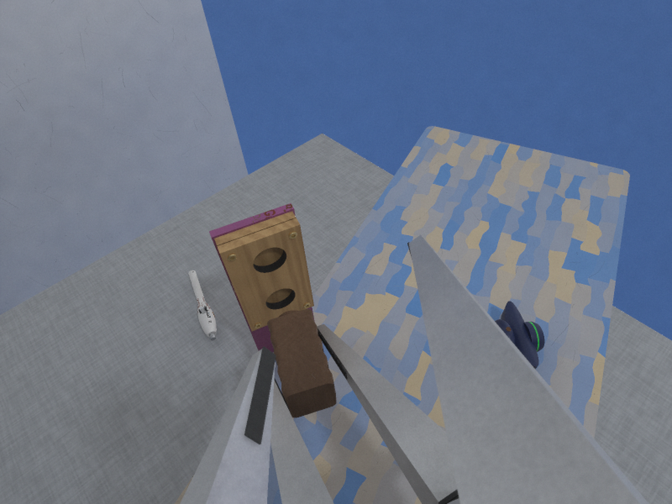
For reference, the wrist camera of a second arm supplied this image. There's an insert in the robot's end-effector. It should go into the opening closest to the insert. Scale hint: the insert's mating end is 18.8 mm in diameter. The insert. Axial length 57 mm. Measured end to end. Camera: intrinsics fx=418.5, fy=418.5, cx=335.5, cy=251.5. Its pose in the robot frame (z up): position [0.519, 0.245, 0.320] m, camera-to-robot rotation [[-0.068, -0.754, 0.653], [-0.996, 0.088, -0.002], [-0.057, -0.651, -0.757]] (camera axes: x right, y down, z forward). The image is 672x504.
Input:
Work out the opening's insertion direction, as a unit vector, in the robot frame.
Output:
[0.94, 0.35, 0.00]
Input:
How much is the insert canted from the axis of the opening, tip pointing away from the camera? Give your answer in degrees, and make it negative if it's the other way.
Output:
6
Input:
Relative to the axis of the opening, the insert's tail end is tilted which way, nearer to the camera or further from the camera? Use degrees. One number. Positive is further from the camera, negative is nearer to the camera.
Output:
-6
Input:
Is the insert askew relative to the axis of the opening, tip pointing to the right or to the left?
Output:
Right
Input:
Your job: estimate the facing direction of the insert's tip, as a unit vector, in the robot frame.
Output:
[0.97, 0.22, -0.09]
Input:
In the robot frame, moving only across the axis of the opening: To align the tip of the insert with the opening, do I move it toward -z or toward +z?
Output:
-z
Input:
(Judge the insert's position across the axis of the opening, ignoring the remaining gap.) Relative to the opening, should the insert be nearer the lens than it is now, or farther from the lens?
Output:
Farther
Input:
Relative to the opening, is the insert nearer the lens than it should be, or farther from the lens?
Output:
Nearer
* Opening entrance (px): (280, 299)
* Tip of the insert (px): (290, 319)
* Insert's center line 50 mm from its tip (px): (309, 390)
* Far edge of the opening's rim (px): (284, 307)
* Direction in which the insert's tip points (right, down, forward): [-0.28, -0.66, 0.70]
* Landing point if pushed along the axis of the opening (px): (277, 291)
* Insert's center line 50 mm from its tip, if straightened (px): (321, 389)
